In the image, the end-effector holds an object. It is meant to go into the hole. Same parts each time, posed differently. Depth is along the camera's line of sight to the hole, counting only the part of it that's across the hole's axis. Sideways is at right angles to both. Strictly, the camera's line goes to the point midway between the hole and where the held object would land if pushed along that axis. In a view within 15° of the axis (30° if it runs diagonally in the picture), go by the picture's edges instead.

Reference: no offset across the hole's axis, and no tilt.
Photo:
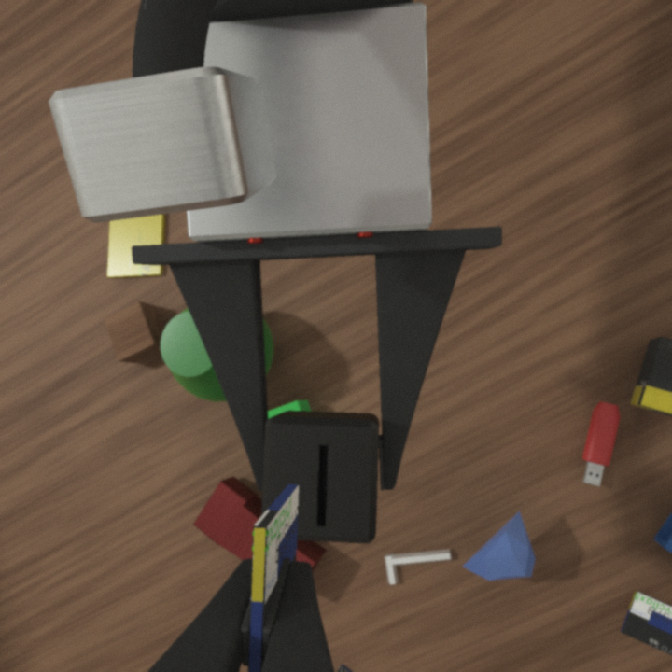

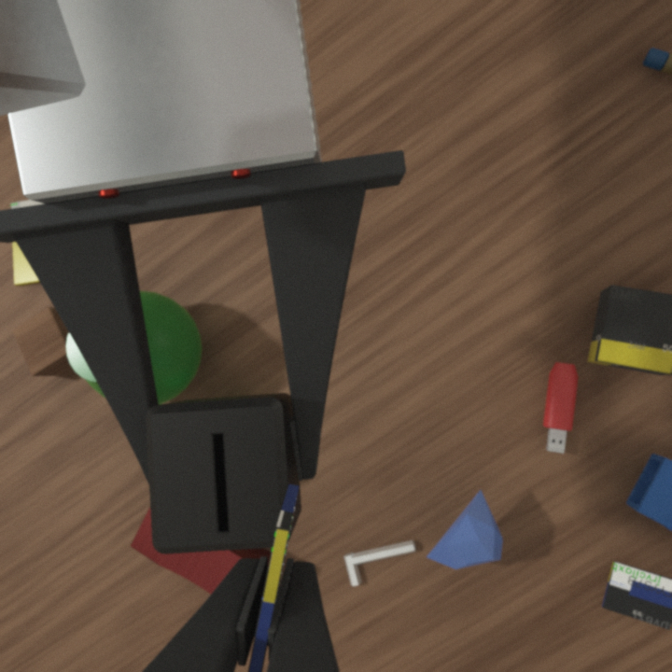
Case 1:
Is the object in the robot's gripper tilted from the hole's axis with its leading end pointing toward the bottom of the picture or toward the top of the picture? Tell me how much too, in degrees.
0 deg

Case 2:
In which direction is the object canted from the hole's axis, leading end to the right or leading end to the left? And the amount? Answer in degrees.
Left, 3 deg

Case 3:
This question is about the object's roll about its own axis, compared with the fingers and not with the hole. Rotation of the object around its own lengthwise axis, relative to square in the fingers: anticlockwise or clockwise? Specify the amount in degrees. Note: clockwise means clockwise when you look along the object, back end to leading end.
Clockwise, 9 deg

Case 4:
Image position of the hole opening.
(220,483)

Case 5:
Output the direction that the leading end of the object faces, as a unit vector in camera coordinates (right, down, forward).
[-0.02, 0.06, 1.00]

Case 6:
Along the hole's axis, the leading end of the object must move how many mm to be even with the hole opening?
26 mm

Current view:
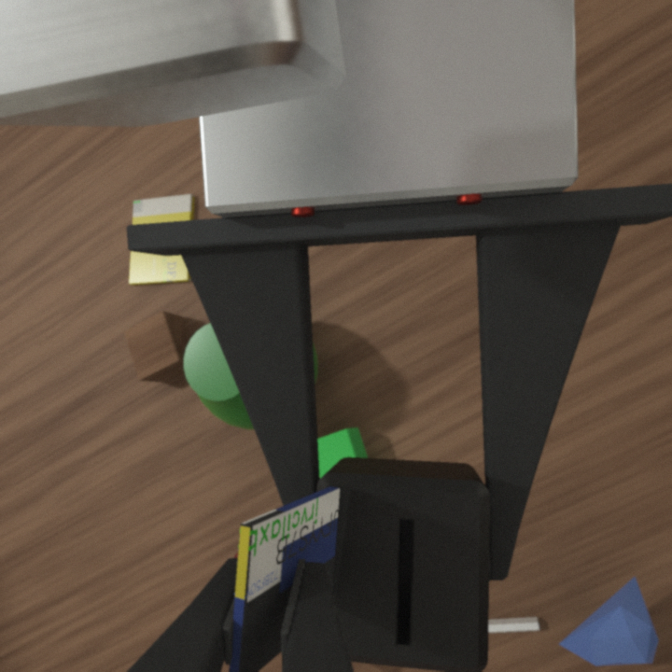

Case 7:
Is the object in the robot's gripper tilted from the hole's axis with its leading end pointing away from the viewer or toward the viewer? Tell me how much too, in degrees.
Toward, 6 deg

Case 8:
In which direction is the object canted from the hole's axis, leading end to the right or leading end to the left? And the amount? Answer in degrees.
Right, 16 deg

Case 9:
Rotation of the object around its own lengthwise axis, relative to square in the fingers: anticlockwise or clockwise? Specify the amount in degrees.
Clockwise, 3 deg

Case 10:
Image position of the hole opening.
(404,582)

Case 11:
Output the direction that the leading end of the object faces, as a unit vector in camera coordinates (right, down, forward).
[0.42, 0.06, 0.90]

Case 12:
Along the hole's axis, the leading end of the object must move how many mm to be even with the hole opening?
2 mm

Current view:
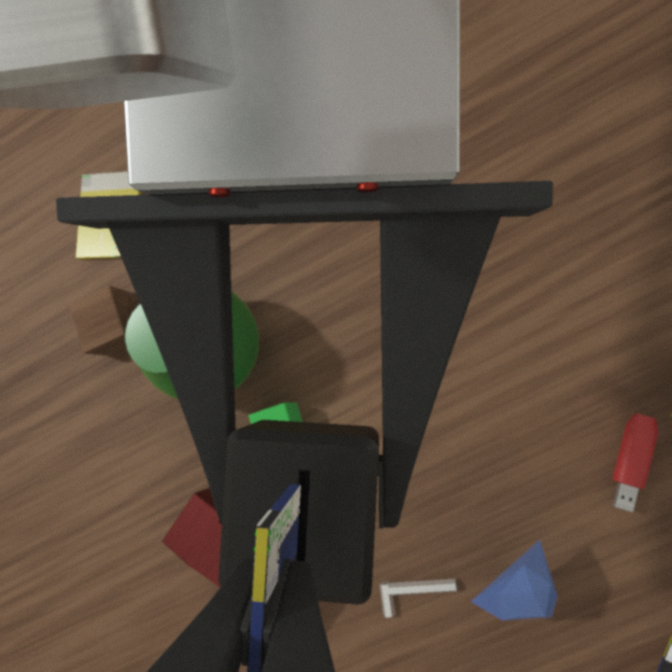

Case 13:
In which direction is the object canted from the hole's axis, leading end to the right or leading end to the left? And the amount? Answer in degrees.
0 deg

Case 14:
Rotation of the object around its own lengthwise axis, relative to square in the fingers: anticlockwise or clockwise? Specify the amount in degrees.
Clockwise, 1 deg

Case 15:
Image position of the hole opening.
(301,525)

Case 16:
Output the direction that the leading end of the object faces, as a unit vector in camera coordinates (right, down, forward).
[0.08, 0.06, 0.99]

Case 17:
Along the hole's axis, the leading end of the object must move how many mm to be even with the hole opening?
13 mm

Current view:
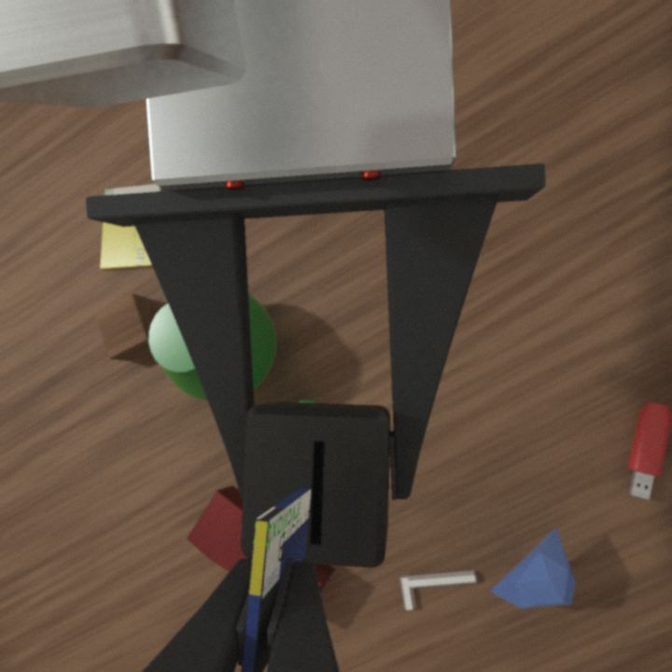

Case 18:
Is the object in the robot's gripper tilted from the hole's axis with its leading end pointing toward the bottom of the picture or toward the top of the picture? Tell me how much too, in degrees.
Down, 2 deg

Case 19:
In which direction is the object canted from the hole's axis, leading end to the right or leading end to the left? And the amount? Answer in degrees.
Right, 2 deg

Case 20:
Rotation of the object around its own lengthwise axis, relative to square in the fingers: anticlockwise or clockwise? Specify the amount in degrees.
Clockwise, 3 deg

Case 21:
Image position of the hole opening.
(317,493)

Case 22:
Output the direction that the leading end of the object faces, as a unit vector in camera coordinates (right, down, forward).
[0.15, 0.11, 0.98]

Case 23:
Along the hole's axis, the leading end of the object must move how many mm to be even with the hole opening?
Unclear when looking along the axis: about 9 to 24 mm. A side view would settle it.

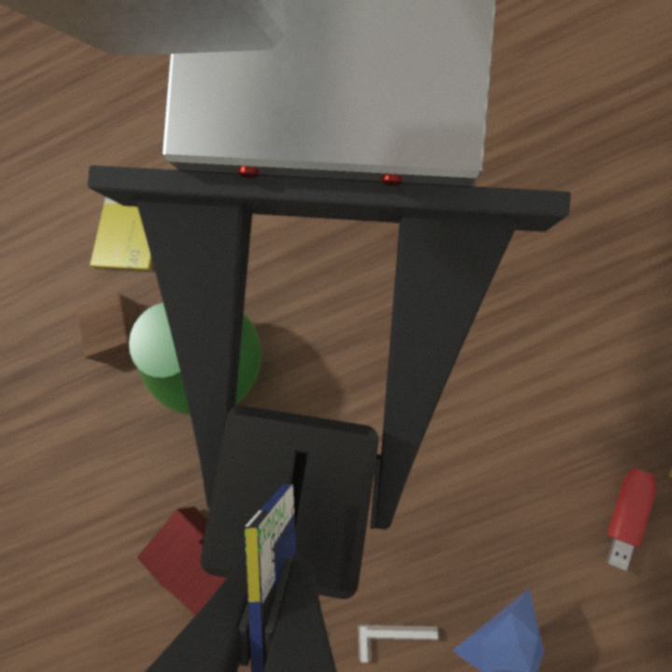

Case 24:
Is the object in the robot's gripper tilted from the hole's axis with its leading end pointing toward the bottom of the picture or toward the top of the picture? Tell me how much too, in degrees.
Up, 6 deg

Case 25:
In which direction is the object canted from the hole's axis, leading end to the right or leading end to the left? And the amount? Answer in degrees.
Right, 1 deg

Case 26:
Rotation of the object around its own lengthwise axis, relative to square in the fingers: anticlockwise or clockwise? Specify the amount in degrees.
Anticlockwise, 5 deg

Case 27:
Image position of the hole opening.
(292,508)

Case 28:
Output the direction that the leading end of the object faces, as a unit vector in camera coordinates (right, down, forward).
[0.08, 0.06, 0.99]

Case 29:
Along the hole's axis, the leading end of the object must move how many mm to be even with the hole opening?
Unclear when looking along the axis: about 0 to 11 mm. A side view would settle it.

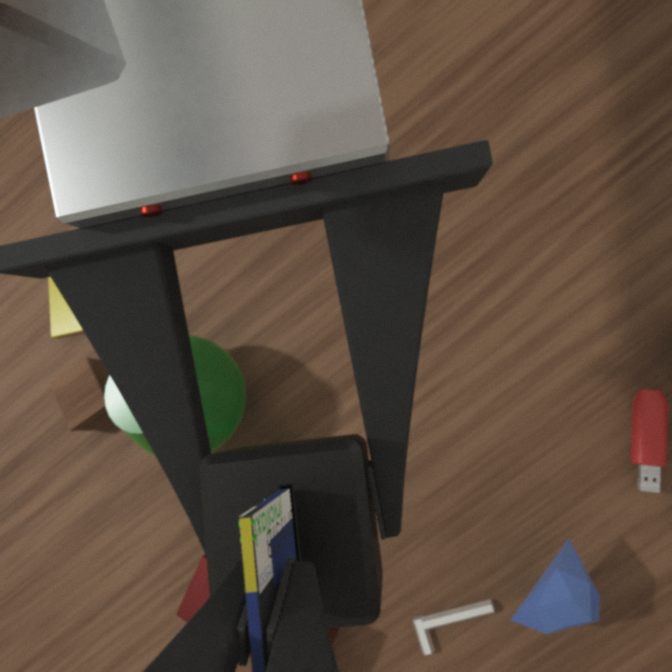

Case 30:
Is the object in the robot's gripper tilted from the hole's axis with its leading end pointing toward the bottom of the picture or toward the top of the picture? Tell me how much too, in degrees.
0 deg

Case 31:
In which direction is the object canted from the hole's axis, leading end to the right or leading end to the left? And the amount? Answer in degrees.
0 deg

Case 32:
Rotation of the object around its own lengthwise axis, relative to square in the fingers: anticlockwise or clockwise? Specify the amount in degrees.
Anticlockwise, 9 deg

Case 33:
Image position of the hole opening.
(291,546)

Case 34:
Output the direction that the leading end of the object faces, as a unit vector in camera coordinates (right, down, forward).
[0.10, 0.13, 0.99]

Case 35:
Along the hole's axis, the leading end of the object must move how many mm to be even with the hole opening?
2 mm

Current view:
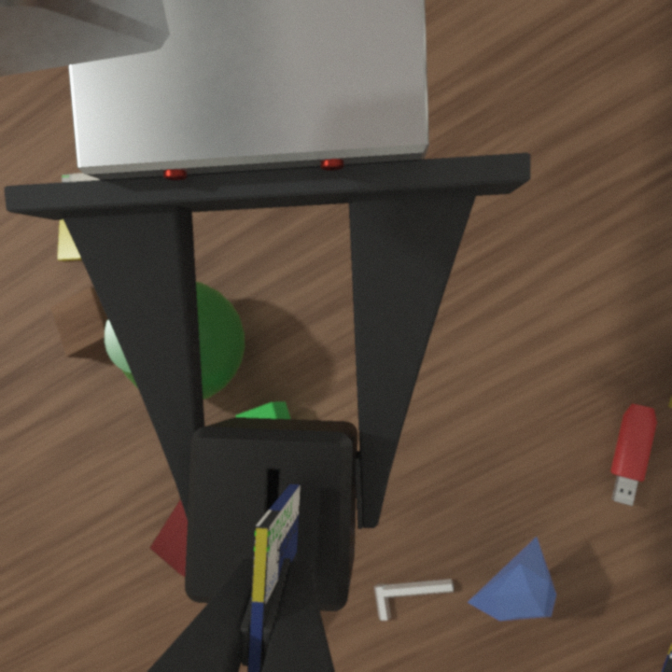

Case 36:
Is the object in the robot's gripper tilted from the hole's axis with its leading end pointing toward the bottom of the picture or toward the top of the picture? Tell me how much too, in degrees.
0 deg

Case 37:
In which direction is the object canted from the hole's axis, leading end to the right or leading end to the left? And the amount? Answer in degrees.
0 deg

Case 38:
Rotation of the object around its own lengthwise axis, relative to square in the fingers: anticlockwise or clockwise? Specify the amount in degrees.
Clockwise, 1 deg

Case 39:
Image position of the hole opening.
(271,528)

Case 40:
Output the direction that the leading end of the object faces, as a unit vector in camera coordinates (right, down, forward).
[0.08, 0.06, 0.99]

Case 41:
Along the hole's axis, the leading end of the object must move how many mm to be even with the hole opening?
4 mm
